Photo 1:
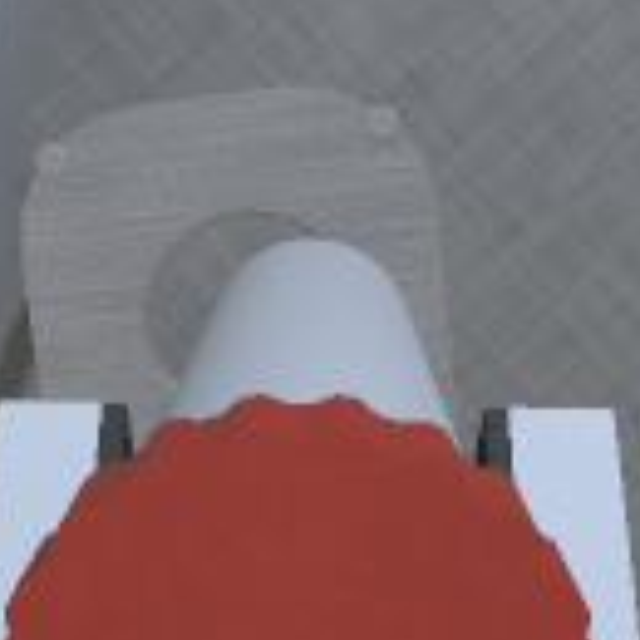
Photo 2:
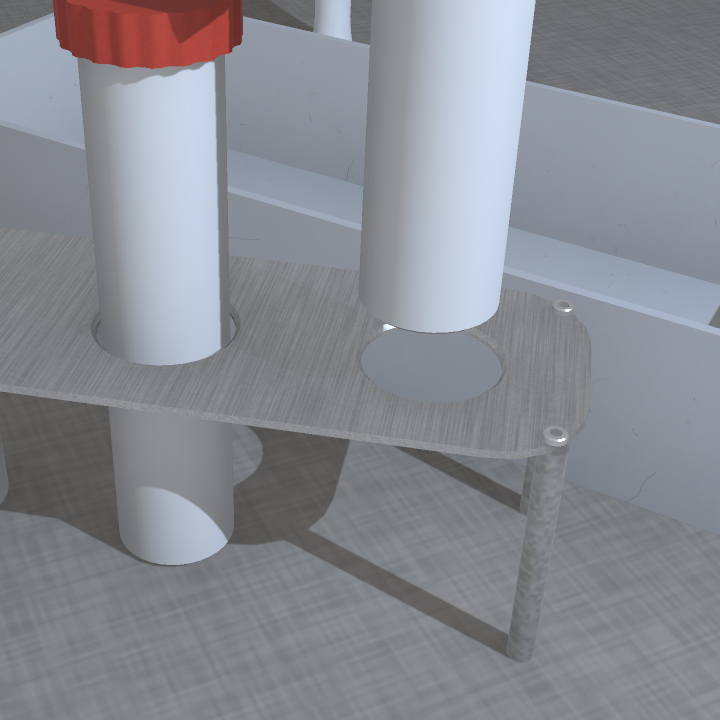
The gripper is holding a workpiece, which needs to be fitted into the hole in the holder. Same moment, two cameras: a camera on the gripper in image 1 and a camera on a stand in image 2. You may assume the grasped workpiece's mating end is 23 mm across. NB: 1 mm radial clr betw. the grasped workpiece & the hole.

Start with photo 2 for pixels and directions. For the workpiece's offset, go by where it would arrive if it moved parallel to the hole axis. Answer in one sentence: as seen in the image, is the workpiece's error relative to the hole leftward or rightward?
Its error is leftward.
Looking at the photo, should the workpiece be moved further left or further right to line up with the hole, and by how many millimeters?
Further right, 1.4 mm
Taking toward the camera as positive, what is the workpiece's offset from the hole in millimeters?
7.3 mm
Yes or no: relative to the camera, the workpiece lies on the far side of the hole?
No
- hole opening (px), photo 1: (250,317)
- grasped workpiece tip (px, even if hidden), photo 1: (310,338)
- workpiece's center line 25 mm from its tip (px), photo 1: (309,380)
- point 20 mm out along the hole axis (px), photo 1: (243,344)
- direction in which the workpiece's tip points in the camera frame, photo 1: [-0.01, -0.23, 0.97]
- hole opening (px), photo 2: (431,357)
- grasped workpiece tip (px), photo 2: (428,300)
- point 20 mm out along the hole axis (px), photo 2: (440,258)
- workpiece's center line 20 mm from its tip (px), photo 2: (437,189)
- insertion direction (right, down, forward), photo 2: [-0.04, 0.83, 0.56]
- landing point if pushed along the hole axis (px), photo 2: (421,380)
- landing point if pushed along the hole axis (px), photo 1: (310,318)
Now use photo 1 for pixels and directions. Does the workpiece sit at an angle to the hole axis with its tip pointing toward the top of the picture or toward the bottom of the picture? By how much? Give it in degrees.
0°
